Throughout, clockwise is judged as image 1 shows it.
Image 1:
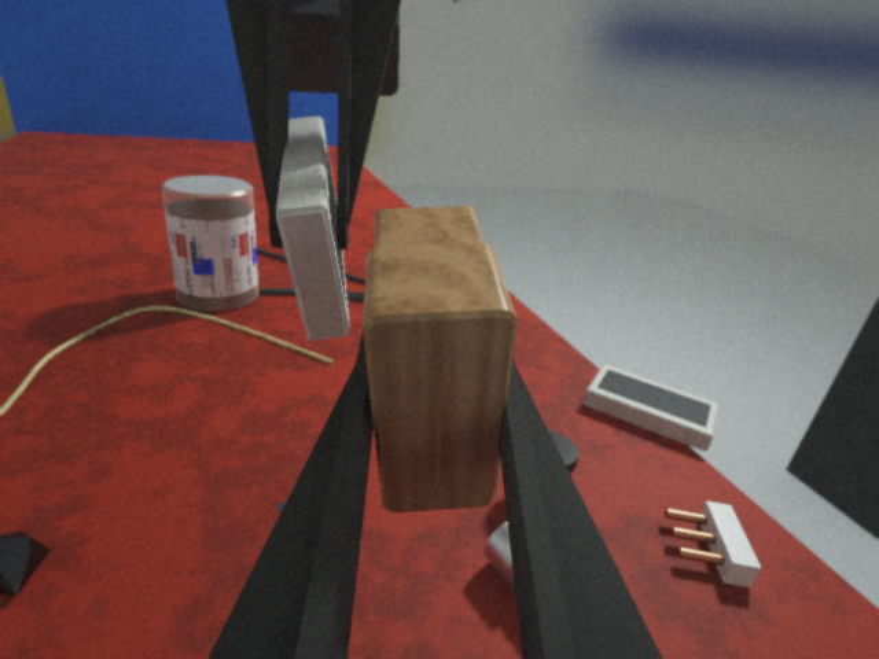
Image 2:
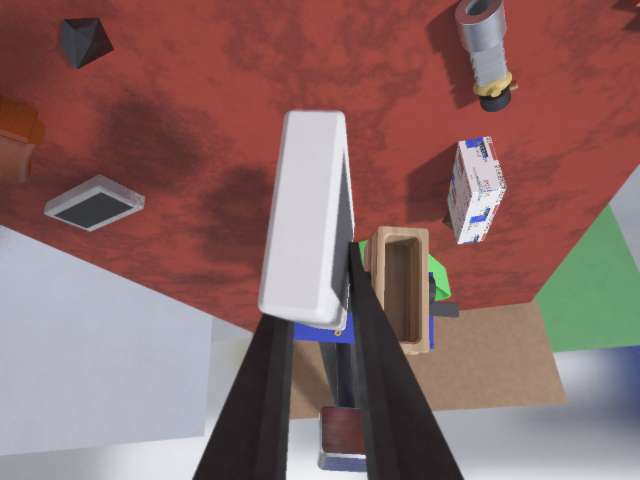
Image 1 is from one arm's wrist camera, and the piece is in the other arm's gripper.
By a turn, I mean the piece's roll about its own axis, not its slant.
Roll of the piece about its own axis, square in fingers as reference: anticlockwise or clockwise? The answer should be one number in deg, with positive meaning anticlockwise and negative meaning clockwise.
+7
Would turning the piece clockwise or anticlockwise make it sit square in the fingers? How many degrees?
Clockwise, 7 degrees
